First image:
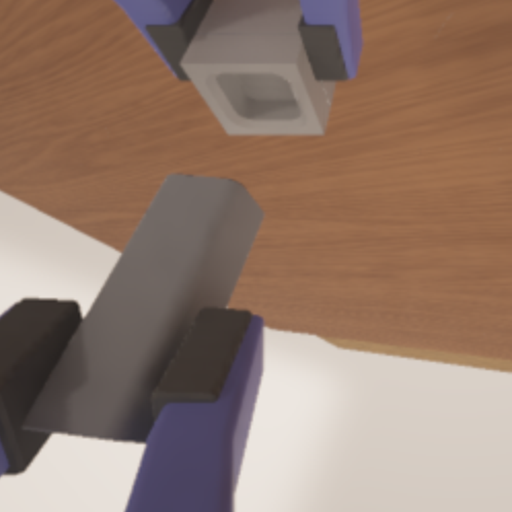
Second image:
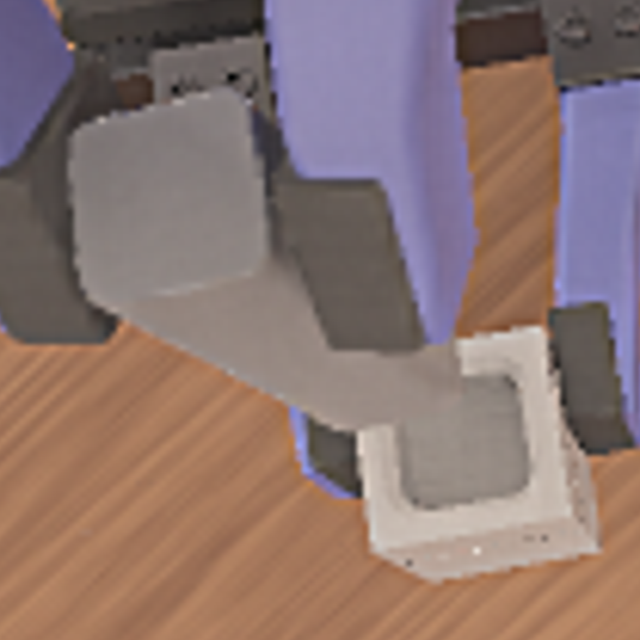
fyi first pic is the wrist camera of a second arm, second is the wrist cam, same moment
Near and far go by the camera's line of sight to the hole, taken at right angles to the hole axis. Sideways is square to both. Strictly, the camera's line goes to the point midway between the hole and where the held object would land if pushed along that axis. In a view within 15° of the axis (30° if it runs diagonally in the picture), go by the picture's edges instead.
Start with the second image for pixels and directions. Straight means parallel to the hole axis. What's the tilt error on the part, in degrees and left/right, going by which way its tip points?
6° right

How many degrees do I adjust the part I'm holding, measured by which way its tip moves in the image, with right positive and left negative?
-6°

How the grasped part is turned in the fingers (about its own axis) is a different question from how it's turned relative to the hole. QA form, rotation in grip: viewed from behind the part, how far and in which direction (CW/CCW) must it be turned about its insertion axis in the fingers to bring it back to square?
12° CW

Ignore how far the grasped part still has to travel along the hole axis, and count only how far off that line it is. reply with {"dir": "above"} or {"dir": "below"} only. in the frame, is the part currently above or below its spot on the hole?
{"dir": "above"}

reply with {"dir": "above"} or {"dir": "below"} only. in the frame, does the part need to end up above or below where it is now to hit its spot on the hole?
{"dir": "below"}

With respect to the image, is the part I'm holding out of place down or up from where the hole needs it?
up
